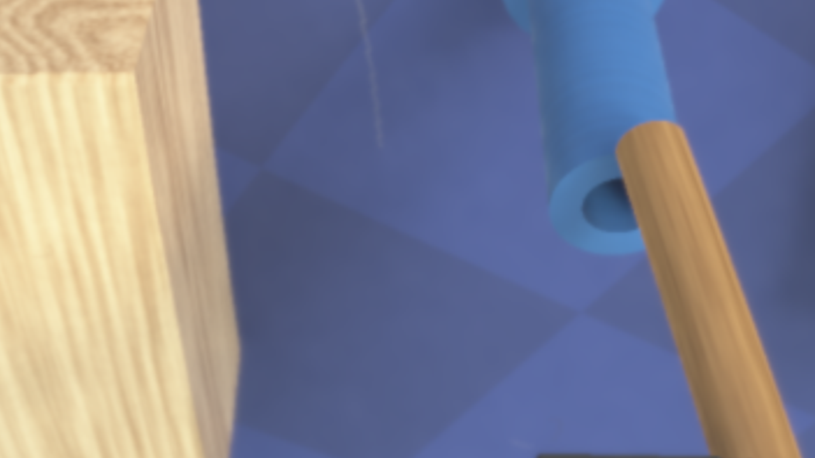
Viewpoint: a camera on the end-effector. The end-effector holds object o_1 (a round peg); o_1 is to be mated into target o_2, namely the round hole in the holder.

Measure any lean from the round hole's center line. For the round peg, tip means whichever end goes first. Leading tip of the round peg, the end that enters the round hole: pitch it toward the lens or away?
Away
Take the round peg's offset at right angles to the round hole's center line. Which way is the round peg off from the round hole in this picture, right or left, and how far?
Right, 2.5 mm
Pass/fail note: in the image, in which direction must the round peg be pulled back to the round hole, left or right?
Left
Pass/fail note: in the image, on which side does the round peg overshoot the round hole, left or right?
Right
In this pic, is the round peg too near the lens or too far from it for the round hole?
Too near
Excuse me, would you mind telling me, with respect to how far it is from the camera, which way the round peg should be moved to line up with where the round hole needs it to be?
Farther from the camera
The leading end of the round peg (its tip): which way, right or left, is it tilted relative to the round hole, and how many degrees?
Left, 6°
